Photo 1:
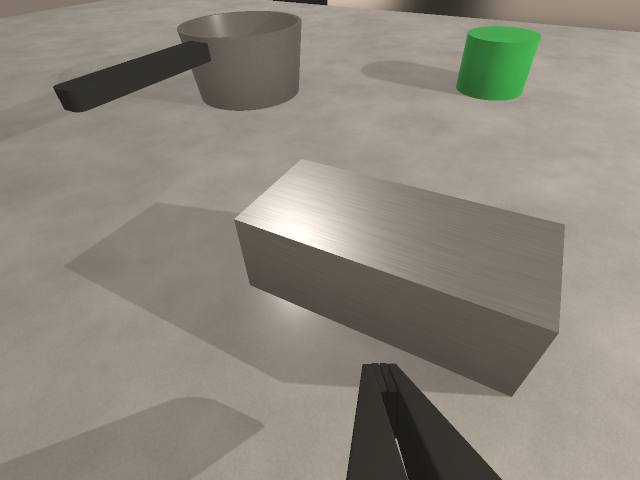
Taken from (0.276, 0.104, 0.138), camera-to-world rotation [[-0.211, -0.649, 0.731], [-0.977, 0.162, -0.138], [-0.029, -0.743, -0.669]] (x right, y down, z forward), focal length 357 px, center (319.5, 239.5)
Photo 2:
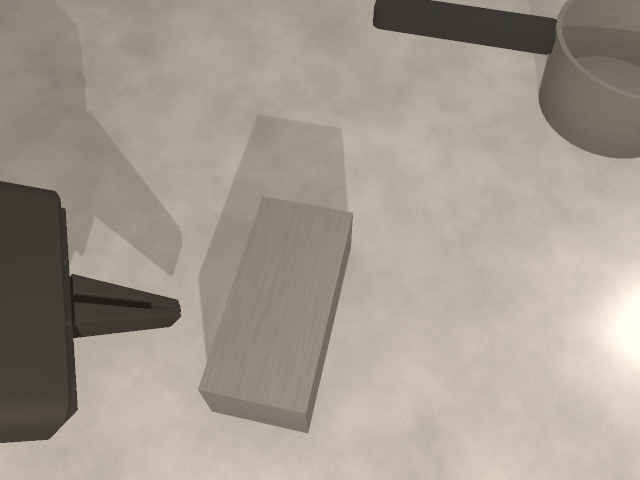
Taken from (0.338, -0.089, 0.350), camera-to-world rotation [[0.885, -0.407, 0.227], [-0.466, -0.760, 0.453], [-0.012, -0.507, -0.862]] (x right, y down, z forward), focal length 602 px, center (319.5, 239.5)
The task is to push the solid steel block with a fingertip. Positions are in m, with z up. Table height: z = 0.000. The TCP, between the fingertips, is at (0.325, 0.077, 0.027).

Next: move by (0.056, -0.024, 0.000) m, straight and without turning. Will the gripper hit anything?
Yes.

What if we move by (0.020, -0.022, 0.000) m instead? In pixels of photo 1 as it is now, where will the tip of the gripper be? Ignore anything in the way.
(418, 319)

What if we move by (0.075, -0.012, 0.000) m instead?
(351, 229)

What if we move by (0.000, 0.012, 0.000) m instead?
(341, 392)

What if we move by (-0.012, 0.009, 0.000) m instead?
(363, 429)
